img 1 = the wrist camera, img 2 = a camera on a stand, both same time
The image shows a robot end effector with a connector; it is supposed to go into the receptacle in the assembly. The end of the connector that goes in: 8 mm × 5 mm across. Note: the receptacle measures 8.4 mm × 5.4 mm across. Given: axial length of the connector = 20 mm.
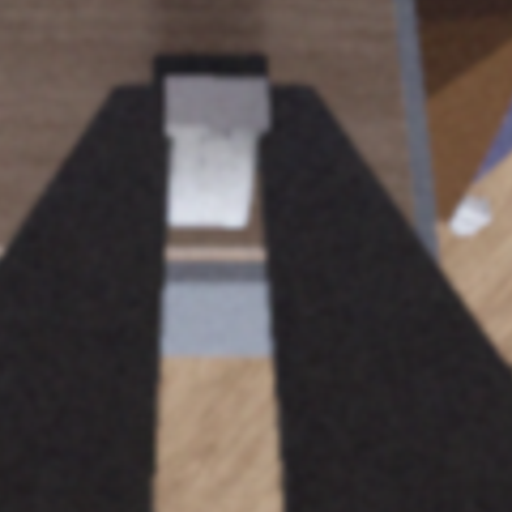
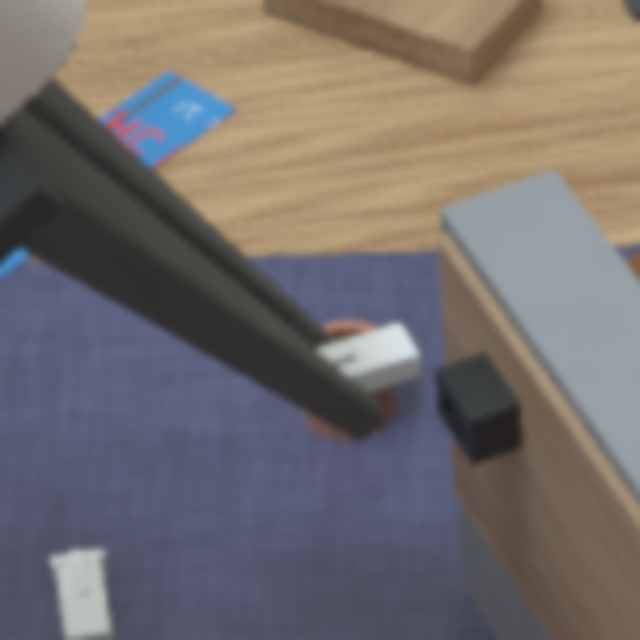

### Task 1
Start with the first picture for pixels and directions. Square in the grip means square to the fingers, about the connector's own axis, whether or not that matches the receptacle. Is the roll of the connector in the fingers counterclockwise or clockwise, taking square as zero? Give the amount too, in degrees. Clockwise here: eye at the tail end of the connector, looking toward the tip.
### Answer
0°
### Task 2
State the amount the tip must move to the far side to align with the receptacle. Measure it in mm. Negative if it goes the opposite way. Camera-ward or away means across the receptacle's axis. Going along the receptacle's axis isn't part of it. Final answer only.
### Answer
19.1
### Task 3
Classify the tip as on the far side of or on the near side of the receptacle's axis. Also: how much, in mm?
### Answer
near side, 19.1 mm
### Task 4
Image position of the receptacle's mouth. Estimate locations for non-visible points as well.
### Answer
(210, 91)
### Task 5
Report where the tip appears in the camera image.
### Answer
(207, 205)
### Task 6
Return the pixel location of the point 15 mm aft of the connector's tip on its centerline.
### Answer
(214, 130)
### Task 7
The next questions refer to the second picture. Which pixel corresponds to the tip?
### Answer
(410, 349)
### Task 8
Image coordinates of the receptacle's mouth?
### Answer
(454, 417)
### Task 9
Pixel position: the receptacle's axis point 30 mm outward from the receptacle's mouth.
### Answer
(283, 480)
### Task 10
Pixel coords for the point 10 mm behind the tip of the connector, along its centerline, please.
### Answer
(351, 367)
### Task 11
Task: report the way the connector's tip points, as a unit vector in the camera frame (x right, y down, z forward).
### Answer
[0.88, -0.30, 0.36]
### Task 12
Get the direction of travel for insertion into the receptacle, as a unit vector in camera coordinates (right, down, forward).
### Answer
[0.86, -0.33, 0.38]
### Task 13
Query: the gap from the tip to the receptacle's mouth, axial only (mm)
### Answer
6.8 mm
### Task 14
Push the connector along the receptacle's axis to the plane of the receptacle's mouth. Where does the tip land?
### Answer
(449, 335)
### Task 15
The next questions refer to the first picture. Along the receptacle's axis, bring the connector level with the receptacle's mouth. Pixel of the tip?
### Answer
(206, 235)
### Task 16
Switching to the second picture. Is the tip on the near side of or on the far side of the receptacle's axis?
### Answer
near side
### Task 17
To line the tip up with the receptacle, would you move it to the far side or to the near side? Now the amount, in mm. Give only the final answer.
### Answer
far side, 14.2 mm
